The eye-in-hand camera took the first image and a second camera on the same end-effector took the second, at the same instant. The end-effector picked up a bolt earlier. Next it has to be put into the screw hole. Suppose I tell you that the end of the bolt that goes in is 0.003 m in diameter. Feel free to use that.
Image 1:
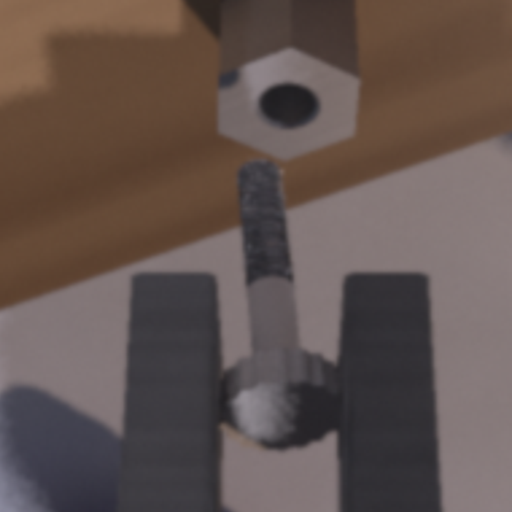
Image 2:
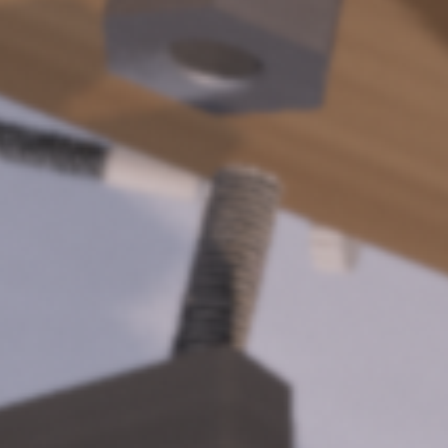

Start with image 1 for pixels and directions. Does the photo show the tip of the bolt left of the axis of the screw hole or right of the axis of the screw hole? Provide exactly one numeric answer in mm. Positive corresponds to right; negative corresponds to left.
-1.9

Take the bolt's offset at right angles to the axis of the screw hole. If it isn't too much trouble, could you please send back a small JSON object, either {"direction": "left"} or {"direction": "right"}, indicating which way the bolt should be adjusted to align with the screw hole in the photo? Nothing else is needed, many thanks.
{"direction": "right"}

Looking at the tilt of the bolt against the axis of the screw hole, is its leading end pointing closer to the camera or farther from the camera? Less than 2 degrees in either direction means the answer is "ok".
ok

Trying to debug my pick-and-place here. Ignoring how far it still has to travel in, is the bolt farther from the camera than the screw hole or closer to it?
Farther

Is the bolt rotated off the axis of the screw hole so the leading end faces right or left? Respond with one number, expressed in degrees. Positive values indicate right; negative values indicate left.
-5

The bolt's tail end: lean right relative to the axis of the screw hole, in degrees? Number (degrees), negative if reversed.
5
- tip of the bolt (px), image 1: (258, 172)
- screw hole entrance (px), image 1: (287, 106)
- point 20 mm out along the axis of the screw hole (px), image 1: (289, 356)
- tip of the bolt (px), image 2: (248, 181)
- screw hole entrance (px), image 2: (214, 63)
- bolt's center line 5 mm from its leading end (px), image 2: (221, 292)
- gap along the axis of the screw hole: 4.6 mm
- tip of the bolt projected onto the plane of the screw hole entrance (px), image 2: (268, 81)
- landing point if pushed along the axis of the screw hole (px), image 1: (259, 122)
